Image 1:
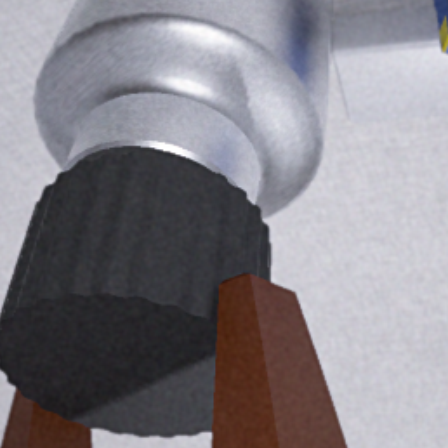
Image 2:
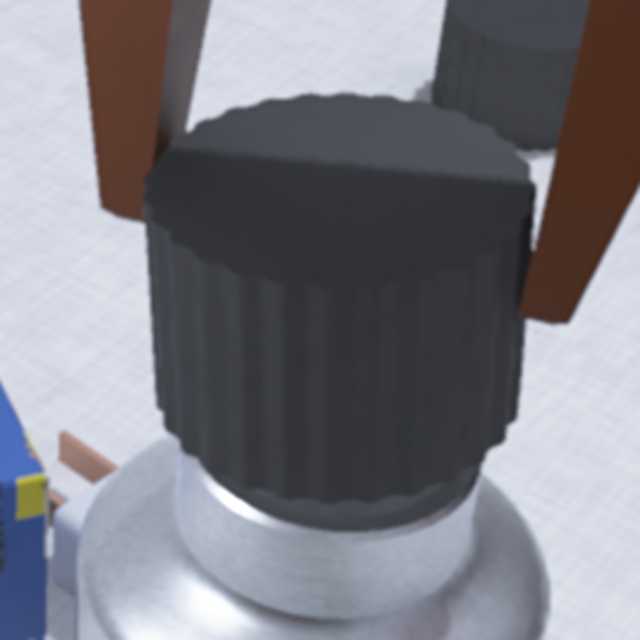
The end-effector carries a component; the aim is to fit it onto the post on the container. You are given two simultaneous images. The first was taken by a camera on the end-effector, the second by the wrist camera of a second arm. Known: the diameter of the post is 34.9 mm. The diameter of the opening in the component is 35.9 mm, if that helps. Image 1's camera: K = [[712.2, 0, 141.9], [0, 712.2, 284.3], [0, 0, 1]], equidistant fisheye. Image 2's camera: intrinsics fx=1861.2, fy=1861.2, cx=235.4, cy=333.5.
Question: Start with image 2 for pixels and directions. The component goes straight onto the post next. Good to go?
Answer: No. Swing the component's tail end 6° to the right, pivoting on its leading end. Move the component 1.0 mm nearer to the camera. Then push it straight on.
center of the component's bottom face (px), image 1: (150, 242)
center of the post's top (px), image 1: (152, 213)
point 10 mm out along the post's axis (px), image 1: (139, 259)
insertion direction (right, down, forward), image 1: [0.22, -0.82, 0.53]
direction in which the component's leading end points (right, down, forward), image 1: [0.14, -0.79, 0.60]
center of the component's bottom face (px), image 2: (337, 387)
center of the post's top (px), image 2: (333, 433)
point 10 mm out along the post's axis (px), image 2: (342, 364)
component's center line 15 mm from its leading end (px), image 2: (338, 276)
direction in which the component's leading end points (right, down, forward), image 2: [0.02, 0.82, 0.57]
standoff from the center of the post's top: 5.9 mm
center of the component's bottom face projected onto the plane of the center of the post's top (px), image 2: (331, 427)
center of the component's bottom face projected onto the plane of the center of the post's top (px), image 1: (157, 215)
